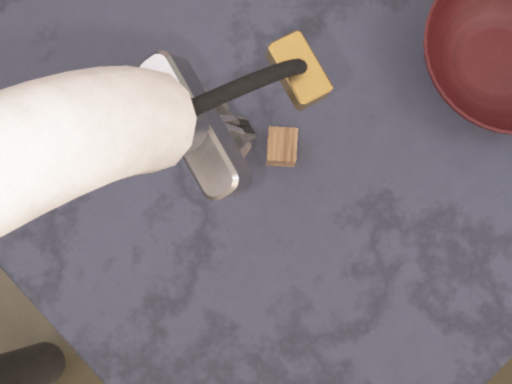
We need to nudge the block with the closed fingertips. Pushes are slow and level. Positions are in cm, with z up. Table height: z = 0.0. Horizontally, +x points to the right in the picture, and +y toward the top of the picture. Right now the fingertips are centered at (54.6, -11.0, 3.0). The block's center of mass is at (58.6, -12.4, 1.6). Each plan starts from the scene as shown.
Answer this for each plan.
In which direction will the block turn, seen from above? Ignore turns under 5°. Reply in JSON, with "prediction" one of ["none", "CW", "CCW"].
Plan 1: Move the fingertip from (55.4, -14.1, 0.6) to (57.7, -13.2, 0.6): {"prediction": "CCW"}
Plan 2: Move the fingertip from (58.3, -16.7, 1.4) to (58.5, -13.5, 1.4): {"prediction": "none"}
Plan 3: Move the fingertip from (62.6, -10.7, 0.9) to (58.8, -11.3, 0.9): {"prediction": "CCW"}
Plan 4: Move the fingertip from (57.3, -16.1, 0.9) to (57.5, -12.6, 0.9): {"prediction": "CW"}
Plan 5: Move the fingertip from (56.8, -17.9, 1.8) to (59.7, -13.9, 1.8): {"prediction": "CCW"}
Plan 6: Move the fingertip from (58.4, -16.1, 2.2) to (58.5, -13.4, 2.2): {"prediction": "none"}
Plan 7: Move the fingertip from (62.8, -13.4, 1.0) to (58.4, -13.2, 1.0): {"prediction": "CW"}
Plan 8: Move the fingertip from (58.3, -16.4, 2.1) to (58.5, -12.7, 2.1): {"prediction": "none"}
